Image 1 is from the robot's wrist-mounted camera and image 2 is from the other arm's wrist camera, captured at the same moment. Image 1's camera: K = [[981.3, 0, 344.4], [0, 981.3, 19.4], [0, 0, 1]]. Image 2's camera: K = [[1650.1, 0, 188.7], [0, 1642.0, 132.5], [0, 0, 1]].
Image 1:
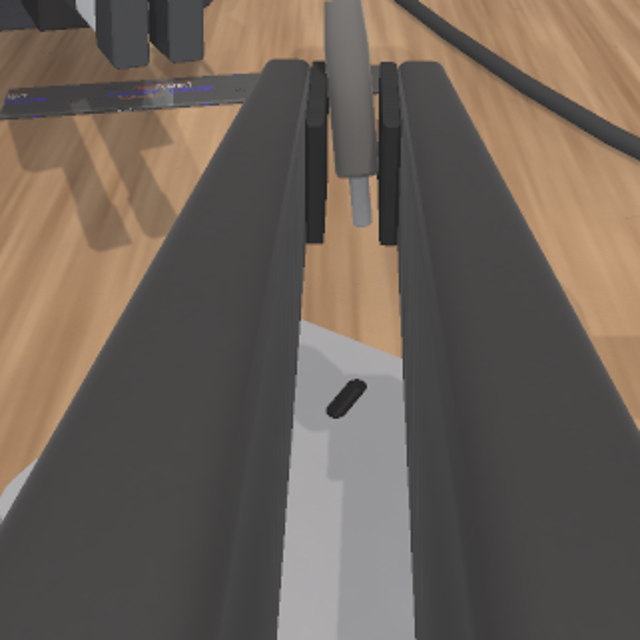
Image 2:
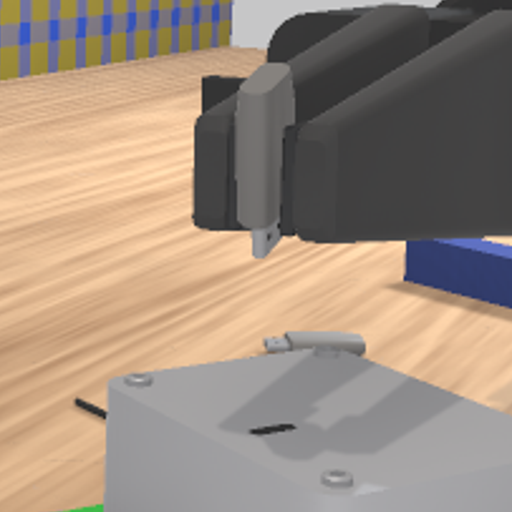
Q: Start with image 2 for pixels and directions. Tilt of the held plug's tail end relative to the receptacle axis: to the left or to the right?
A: Left
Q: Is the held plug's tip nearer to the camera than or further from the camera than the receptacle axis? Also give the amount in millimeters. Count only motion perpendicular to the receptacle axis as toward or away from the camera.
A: Further, 1 mm
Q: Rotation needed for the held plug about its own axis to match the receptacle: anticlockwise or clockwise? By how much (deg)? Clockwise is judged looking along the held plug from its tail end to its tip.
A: Clockwise, 30°
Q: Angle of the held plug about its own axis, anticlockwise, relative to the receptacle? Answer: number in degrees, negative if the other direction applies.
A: 30
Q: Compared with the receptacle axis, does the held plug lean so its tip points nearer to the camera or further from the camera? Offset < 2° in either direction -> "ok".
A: Further
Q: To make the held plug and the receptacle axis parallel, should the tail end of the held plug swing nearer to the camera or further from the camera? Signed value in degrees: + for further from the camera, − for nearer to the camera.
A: 20
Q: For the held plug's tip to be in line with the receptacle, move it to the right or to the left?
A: Right
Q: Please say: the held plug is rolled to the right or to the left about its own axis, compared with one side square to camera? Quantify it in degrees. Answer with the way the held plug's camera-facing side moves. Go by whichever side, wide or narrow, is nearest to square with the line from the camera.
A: Left, 25°
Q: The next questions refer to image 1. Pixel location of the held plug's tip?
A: (362, 220)
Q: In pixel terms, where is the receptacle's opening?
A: (346, 398)
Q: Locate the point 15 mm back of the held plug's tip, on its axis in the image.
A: (352, 111)
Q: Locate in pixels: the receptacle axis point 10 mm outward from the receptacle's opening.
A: (346, 342)
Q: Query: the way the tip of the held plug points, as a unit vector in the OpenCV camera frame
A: [0.09, 1.00, 0.02]
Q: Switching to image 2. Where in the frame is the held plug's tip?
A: (267, 246)
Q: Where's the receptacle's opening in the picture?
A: (272, 429)
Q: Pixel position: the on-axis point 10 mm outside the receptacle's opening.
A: (275, 370)
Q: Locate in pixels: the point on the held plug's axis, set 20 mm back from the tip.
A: (265, 137)
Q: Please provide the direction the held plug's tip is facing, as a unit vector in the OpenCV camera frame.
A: [0.03, 0.88, 0.47]
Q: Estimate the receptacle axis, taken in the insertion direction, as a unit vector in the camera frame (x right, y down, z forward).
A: [-0.04, 0.99, 0.14]
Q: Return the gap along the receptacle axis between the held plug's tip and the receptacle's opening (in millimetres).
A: 30 mm
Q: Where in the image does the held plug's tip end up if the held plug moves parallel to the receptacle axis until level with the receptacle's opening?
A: (259, 427)
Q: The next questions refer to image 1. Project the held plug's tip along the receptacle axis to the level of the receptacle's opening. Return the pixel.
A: (362, 396)
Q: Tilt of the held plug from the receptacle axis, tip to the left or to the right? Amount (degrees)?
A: Right, 5°
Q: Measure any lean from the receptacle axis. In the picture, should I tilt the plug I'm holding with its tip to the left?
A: Yes
